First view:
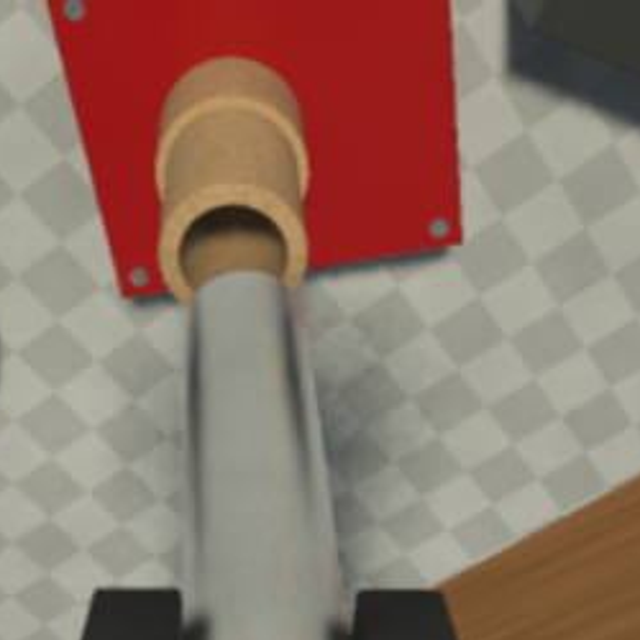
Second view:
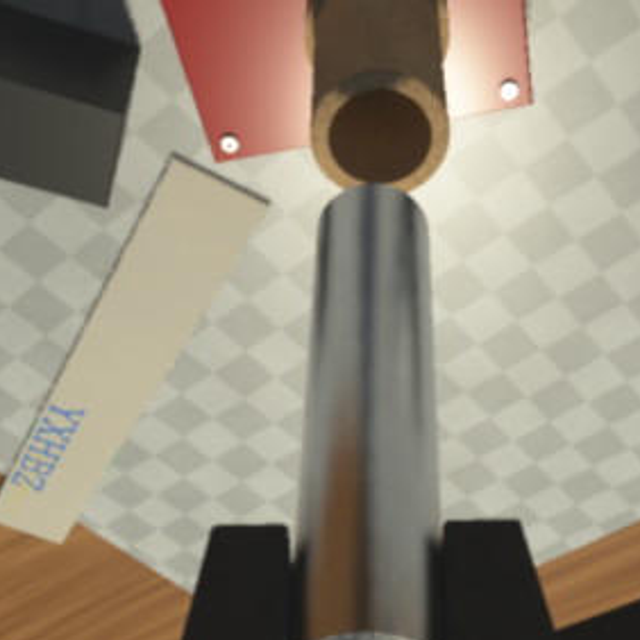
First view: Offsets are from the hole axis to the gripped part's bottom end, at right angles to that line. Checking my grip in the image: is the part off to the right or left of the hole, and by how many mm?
Right, 1.7 mm
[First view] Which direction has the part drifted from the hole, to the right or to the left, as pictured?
It has drifted to the right.
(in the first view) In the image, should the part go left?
Yes
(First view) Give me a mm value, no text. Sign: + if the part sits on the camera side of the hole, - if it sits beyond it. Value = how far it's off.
1.2
